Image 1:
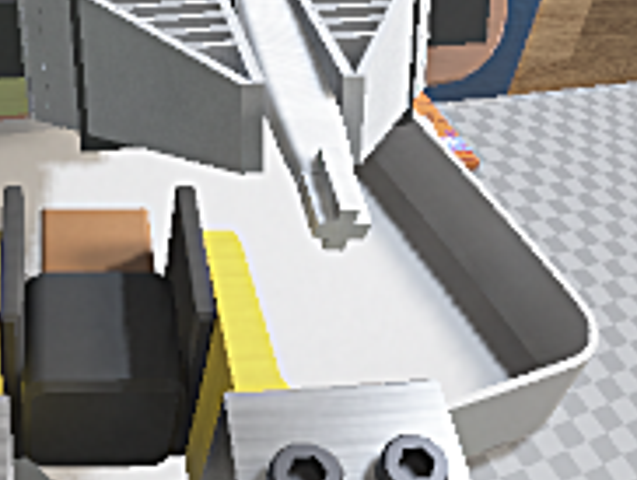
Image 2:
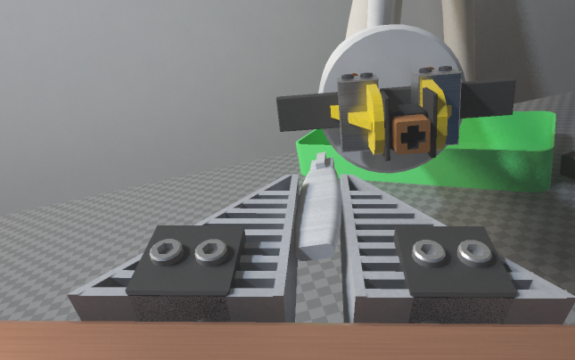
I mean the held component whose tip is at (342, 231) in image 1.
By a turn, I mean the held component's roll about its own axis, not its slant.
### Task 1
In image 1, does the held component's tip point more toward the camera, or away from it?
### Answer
toward
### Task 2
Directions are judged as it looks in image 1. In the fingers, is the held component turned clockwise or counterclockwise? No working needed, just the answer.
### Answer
clockwise
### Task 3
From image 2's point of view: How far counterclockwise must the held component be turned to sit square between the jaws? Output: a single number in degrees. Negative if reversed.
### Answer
-10.3
